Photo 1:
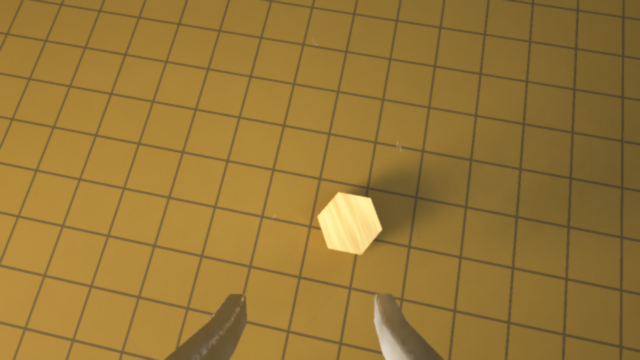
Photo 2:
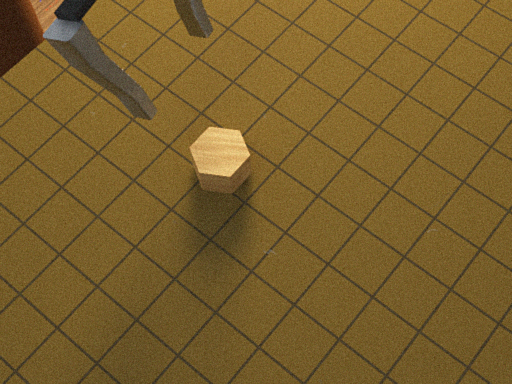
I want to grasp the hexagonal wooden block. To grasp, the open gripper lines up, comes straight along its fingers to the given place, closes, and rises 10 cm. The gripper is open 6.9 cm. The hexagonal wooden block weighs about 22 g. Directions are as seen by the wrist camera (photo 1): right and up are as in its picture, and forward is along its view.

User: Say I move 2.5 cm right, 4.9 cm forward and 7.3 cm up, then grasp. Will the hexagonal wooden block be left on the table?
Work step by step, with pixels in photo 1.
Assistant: Open fingertips: (299, 176) and (397, 175)
Their height above the table: 3.0 cm
Way in: clear.
Between the pads: nothing. They close 0.3 cm to the side of it.
Answer: Yes.

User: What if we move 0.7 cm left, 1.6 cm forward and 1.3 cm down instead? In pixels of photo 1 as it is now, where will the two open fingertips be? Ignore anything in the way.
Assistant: (241, 319) and (357, 319)

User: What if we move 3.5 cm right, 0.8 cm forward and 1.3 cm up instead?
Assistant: (311, 280) and (433, 280)

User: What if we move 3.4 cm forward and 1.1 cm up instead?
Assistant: (259, 270) and (364, 269)
